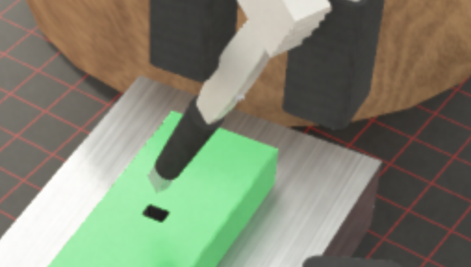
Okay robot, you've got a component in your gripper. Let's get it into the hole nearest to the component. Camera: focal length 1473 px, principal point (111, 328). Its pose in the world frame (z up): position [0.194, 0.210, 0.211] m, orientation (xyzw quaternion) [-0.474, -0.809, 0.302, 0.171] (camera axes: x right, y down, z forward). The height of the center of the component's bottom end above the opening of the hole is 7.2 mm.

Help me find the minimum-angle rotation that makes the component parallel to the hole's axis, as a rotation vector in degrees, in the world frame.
[24, -16, 0]
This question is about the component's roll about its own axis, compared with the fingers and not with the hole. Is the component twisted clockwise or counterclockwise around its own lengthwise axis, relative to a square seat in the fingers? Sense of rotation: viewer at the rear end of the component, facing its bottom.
clockwise
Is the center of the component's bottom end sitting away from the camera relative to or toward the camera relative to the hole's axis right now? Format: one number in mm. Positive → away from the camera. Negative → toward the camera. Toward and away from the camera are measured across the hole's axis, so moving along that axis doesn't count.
+0.1
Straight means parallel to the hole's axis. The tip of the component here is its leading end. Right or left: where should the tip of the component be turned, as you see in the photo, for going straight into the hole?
right
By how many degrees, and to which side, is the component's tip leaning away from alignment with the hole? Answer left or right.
13.4 degrees, left
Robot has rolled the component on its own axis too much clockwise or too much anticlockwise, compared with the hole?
clockwise
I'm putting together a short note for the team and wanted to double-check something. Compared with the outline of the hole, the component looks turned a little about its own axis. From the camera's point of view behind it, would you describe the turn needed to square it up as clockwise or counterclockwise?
Counterclockwise
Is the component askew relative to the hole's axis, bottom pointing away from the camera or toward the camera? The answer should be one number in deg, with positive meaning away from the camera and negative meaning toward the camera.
+25.7
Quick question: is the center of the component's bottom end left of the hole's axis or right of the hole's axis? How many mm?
0.1 mm right
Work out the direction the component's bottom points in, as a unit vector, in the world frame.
[-0.27, -0.40, -0.88]
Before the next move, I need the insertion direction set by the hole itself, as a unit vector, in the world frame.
[0.00, 0.00, -1.00]
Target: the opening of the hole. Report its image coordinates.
(155, 213)
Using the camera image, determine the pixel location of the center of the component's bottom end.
(156, 183)
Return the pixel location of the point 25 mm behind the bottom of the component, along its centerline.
(194, 128)
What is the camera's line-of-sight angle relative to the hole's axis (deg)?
45.0
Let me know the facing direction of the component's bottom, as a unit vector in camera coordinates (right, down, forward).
[-0.21, 0.25, 0.95]
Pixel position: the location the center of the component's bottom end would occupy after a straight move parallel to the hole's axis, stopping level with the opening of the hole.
(156, 212)
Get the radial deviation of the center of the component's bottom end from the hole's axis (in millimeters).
0.2
